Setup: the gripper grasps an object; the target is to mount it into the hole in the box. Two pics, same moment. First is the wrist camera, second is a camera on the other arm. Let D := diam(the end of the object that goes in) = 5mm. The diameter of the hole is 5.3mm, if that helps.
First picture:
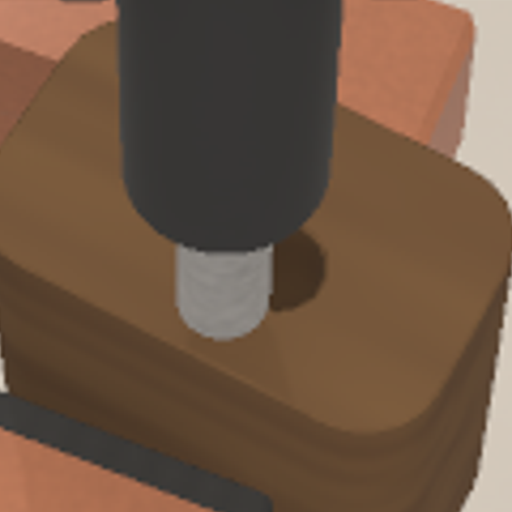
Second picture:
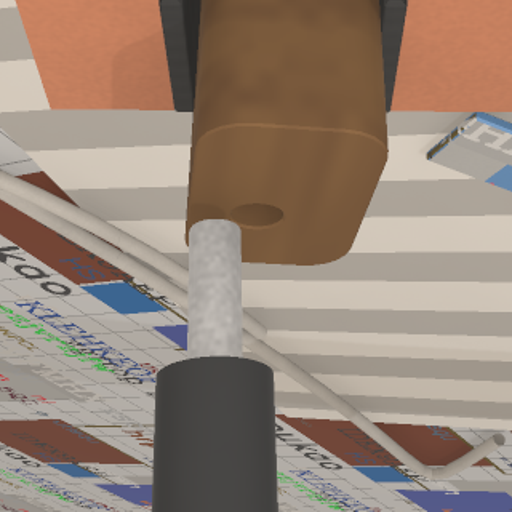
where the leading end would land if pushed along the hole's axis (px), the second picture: (216, 209)
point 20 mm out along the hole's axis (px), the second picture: (252, 421)

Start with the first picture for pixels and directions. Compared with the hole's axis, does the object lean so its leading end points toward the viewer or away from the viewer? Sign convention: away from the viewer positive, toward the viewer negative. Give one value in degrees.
-2.3

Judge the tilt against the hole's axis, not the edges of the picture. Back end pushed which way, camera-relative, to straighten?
Toward the camera.
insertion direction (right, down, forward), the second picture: [-0.01, -0.81, 0.59]
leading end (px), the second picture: (215, 229)

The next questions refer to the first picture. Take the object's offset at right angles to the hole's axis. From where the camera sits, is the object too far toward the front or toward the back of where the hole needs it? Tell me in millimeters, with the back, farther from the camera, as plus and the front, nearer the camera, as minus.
-3.1 mm

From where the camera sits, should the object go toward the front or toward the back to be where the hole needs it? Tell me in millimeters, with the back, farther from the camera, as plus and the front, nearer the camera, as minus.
+3.1 mm
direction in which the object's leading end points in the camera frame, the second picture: [-0.05, -0.81, 0.59]
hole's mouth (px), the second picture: (256, 216)
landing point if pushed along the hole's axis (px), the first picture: (223, 317)
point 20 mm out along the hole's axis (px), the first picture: (281, 82)
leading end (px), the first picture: (223, 299)
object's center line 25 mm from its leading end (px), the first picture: (229, 44)
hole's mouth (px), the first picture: (277, 265)
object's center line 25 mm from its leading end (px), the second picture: (215, 503)

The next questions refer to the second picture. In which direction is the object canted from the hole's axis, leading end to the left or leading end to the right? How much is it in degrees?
left, 2.5°

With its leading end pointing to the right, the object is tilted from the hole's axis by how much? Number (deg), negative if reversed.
-2.5

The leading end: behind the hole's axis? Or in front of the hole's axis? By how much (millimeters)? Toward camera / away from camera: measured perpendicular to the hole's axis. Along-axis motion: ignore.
in front, 1.4 mm

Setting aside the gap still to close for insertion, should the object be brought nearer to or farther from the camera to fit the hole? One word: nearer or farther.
farther
